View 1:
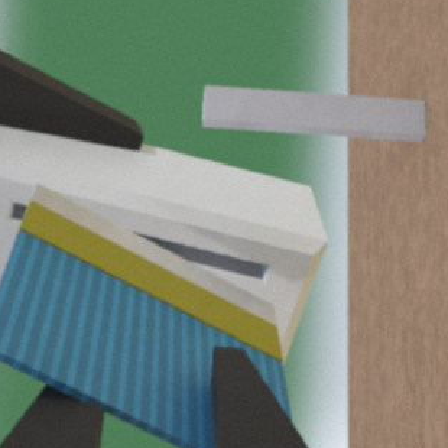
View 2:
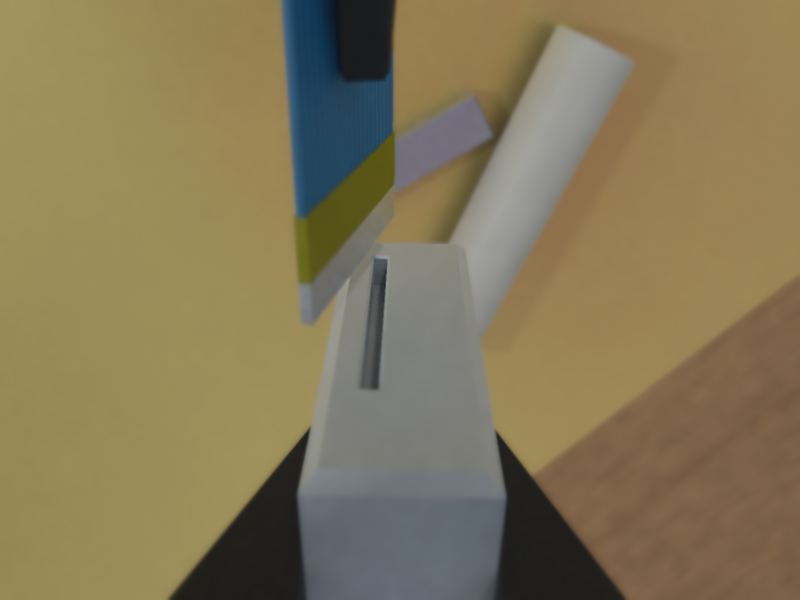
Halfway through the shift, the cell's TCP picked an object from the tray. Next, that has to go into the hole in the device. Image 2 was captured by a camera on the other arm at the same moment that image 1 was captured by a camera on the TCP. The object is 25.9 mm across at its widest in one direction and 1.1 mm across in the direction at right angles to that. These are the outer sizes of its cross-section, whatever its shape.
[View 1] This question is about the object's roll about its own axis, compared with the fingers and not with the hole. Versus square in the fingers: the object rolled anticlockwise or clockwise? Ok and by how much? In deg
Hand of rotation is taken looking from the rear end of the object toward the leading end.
clockwise, 28°
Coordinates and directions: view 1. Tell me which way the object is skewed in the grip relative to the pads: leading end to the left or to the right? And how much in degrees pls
0°
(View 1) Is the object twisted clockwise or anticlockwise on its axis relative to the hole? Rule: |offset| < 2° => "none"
clockwise
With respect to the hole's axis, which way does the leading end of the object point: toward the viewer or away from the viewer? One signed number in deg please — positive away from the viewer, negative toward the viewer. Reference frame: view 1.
0
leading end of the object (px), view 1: (155, 249)
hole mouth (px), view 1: (139, 243)
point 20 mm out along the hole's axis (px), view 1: (130, 348)
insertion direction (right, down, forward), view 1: [0.02, -0.36, 0.93]
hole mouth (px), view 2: (375, 311)
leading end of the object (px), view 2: (355, 261)
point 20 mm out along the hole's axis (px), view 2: (374, 120)
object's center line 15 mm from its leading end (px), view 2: (351, 114)
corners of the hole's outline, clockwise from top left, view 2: (373, 256), (387, 256), (378, 387), (359, 387)
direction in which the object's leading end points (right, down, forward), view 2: [-0.01, 0.87, 0.49]
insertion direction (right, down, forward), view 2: [-0.01, 0.87, 0.49]
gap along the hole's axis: 5.2 mm
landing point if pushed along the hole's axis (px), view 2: (356, 305)
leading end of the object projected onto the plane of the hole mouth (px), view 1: (156, 227)
